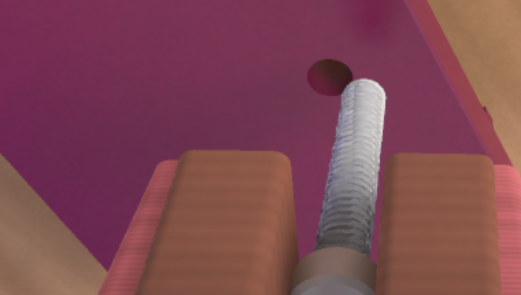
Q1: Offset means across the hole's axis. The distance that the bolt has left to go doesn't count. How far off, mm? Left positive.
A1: -4.2 mm

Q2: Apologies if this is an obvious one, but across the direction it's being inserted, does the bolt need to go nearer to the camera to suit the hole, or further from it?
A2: further

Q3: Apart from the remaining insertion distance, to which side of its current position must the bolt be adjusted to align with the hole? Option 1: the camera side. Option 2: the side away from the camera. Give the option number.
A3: 2

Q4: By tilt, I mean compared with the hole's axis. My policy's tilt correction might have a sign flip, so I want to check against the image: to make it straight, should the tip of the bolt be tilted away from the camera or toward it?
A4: The tip should be tilted toward the camera.
